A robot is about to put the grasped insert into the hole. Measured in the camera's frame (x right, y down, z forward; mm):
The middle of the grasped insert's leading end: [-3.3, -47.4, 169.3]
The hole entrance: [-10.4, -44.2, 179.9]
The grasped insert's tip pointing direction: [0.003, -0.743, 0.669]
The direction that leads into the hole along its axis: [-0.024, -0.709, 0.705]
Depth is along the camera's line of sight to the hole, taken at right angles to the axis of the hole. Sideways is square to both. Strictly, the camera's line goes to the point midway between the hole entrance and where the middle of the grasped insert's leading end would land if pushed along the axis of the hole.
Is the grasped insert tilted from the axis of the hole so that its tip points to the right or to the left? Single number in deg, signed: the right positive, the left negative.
1
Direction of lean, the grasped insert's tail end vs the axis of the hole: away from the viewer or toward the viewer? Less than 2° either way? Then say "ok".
Away
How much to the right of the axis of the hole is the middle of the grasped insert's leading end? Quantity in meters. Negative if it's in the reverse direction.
0.007
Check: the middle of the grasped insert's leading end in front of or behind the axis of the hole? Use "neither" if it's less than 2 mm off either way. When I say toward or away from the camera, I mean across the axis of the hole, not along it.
In front
